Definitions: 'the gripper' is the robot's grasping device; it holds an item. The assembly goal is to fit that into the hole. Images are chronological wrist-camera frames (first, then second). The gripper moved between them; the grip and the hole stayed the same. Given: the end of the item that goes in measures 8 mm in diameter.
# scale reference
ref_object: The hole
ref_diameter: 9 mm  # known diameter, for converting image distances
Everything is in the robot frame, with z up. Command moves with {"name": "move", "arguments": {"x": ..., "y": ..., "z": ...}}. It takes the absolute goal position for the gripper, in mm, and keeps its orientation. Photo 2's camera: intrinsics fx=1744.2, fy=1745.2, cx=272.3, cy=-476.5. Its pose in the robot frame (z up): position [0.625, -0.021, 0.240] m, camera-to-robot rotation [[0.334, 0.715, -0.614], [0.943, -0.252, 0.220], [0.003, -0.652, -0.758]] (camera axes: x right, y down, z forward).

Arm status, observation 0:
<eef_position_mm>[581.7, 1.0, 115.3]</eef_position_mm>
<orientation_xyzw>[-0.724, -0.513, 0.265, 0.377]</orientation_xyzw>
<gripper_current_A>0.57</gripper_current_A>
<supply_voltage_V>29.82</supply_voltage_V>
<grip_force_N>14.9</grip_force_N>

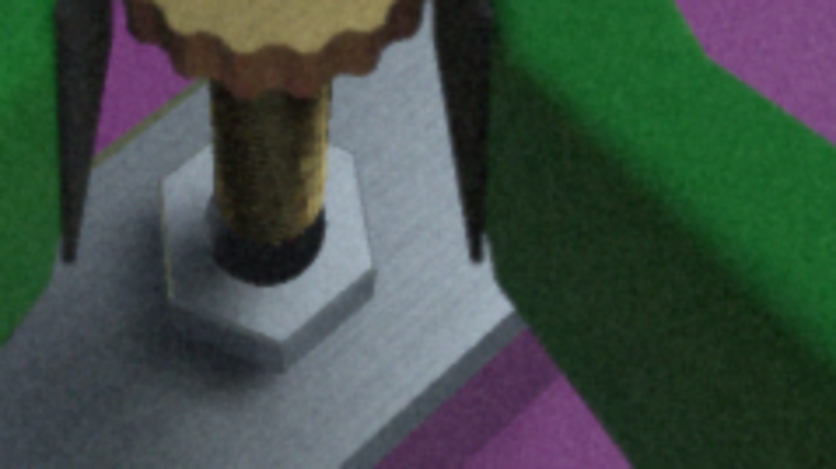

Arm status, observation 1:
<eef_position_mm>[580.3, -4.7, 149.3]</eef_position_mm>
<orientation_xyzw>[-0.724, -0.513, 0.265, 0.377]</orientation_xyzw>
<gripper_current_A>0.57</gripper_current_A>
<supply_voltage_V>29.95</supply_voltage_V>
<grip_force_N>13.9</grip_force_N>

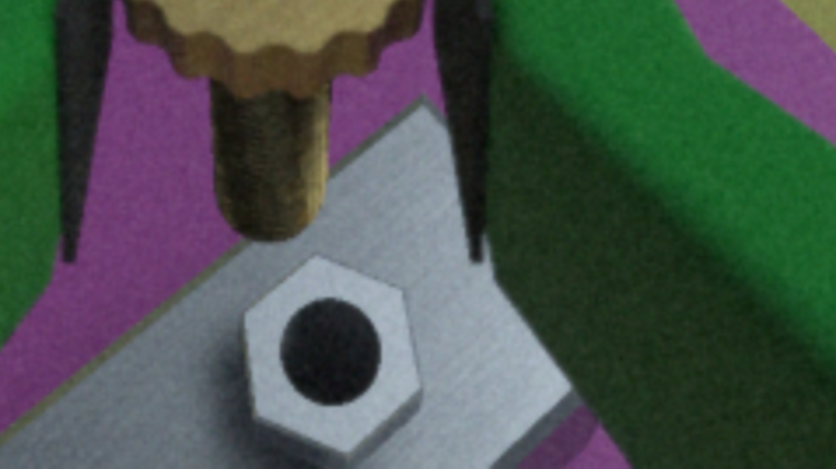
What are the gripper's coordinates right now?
[580.3, -4.7, 149.3]

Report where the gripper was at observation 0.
[581.7, 1.0, 115.3]
